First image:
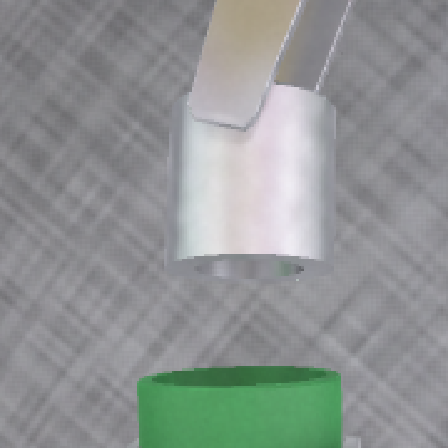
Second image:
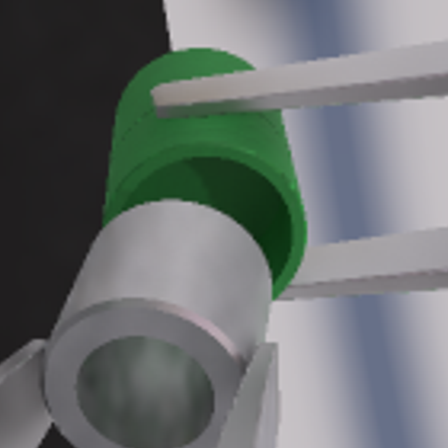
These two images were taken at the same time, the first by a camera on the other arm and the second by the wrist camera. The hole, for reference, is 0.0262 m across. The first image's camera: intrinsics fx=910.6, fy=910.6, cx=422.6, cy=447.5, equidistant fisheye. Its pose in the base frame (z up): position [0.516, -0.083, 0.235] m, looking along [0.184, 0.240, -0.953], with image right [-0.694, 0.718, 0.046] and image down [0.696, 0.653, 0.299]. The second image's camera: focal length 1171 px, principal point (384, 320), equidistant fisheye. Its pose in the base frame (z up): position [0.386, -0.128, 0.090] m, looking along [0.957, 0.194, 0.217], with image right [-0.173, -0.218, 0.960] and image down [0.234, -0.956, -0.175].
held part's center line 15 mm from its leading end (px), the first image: (251, 174)
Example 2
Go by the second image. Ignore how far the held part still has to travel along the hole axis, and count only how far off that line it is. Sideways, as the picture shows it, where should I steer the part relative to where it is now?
Further right
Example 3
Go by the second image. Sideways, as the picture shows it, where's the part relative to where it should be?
Too far left
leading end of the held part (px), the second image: (177, 286)
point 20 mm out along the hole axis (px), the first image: (236, 240)
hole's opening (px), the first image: (239, 375)
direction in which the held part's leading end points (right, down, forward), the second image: [0.00, -0.52, 0.86]
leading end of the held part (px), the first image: (249, 269)
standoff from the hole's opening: 16 mm
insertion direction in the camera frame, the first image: [0.00, 0.98, 0.19]
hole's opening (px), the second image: (205, 238)
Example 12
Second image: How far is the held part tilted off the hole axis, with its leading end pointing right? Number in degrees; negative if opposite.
9
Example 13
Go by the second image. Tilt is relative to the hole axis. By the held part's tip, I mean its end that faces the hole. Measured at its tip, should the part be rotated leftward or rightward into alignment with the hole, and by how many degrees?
Leftward, 9°
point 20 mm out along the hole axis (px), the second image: (209, 305)
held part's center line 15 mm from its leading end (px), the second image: (159, 345)
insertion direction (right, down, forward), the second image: [-0.16, -0.51, 0.85]
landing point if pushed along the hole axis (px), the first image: (250, 372)
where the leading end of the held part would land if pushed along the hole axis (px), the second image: (176, 234)
